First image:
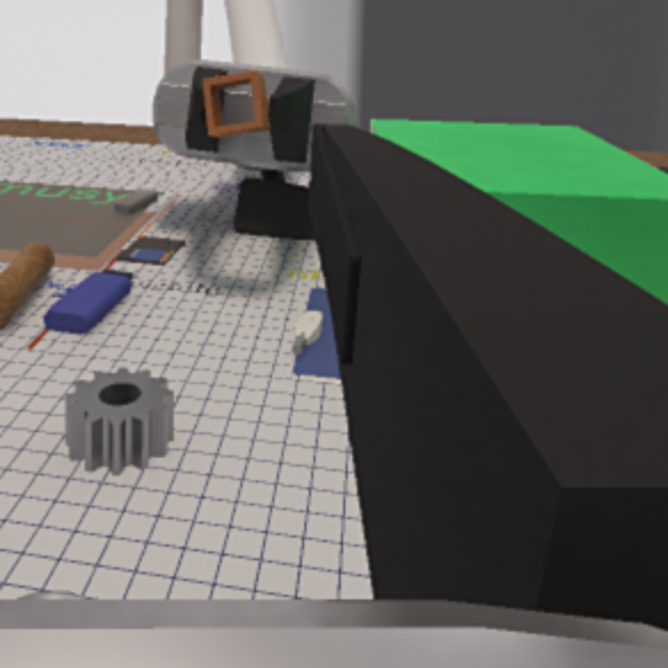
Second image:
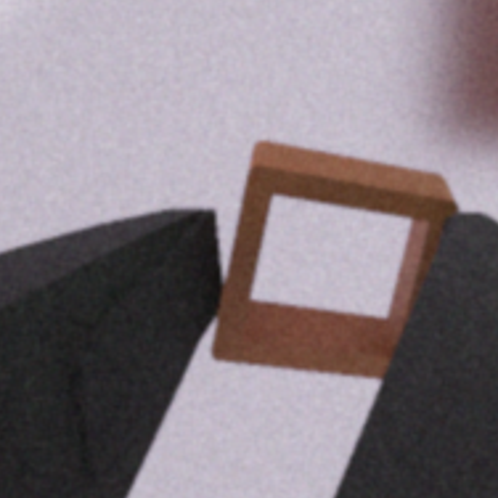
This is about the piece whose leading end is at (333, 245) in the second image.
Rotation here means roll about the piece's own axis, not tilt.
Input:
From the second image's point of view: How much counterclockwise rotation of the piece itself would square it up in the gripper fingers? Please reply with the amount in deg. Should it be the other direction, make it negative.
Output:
15
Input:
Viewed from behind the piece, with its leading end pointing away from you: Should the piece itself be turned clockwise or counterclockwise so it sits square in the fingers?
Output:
counterclockwise
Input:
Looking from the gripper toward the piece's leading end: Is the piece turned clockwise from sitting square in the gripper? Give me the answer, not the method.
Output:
yes
